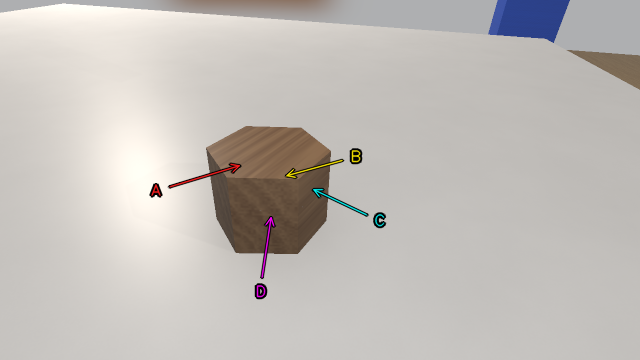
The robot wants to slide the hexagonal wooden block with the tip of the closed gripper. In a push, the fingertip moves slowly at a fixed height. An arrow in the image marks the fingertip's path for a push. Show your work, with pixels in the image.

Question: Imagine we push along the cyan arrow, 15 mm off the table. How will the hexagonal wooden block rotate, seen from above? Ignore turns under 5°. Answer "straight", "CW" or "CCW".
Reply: Center of mass: (270, 186)
Path: (366, 214) to (313, 189)
Looking along the push, its line passes 20 mm right of the center of mass.
Pushing on the right turns it counterclockwise.
Answer: CCW
